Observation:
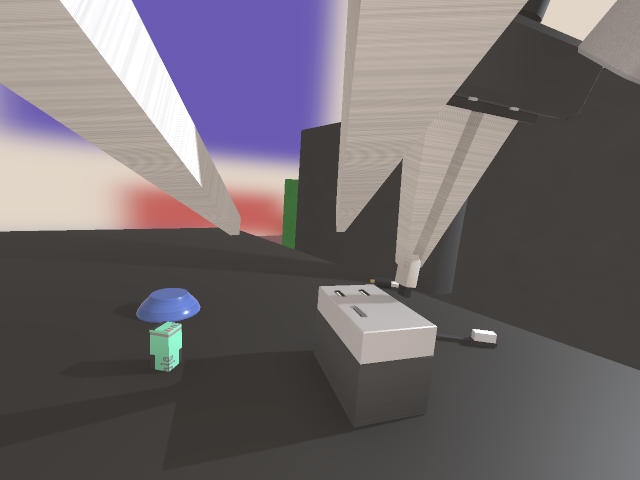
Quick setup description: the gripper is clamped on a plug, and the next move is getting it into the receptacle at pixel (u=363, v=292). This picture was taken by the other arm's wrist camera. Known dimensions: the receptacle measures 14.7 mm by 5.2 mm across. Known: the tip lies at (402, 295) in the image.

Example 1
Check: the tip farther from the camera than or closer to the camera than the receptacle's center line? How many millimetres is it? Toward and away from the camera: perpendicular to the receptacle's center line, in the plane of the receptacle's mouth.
Unclear from this view: probably between 5 mm closer and 7 mm farther. A closer look or another angle would help.
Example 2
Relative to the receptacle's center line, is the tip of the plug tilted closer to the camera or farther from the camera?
closer
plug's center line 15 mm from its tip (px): (406, 277)
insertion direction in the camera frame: [-0.07, 0.99, 0.16]
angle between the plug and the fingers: 22°
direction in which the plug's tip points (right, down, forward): [-0.17, 0.98, 0.07]
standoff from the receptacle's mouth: 3 mm
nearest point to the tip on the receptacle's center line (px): (364, 289)
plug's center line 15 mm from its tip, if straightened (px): (404, 277)
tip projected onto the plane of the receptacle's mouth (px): (402, 298)
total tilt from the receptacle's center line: 8°
